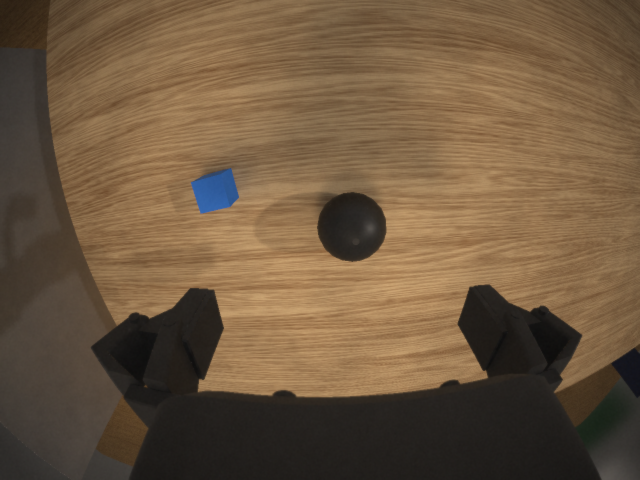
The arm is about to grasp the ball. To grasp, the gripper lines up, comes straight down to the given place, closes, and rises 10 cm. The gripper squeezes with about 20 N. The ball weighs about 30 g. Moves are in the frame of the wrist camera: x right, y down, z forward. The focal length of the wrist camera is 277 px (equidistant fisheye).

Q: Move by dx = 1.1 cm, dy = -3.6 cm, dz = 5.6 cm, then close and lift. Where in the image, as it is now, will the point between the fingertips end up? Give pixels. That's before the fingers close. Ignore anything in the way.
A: (356, 225)

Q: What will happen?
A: It slips out of the fingers as they lift.

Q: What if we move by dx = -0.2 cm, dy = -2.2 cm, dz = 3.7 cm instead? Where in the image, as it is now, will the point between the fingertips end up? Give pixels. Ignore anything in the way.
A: (334, 250)

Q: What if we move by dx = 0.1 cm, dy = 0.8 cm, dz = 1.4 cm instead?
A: (344, 321)

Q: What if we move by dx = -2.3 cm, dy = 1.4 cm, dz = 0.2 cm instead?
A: (287, 342)

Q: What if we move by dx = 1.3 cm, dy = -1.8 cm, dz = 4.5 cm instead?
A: (361, 257)
